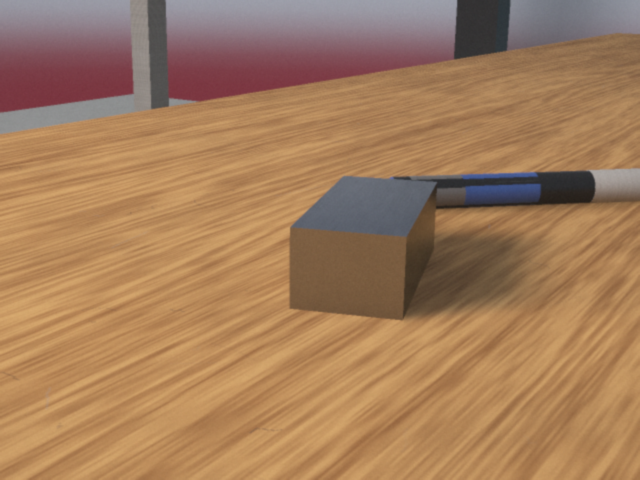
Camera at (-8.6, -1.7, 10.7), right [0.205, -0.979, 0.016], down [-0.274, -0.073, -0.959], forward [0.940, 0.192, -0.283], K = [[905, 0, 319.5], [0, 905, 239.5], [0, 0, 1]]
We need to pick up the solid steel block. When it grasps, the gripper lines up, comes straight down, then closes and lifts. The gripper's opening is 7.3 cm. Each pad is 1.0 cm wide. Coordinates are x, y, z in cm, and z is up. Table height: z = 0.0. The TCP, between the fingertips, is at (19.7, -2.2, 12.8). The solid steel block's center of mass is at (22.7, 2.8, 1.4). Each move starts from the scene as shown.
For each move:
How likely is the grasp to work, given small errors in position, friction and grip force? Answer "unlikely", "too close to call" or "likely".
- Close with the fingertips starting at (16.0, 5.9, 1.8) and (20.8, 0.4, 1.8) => unlikely
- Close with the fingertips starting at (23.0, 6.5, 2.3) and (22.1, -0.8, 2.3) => likely
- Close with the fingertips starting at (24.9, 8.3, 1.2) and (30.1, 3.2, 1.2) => unlikely
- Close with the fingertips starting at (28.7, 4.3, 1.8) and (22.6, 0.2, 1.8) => unlikely
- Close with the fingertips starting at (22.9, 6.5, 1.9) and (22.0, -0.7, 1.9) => likely
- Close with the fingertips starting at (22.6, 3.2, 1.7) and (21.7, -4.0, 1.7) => unlikely
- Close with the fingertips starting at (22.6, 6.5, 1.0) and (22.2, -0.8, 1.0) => likely
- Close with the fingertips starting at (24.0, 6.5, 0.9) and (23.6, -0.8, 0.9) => likely
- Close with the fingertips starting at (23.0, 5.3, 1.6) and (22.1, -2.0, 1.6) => likely
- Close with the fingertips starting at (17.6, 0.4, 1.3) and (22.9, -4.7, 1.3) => unlikely
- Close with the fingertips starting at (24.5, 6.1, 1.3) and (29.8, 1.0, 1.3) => unlikely
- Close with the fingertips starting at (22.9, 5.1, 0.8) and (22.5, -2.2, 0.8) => likely
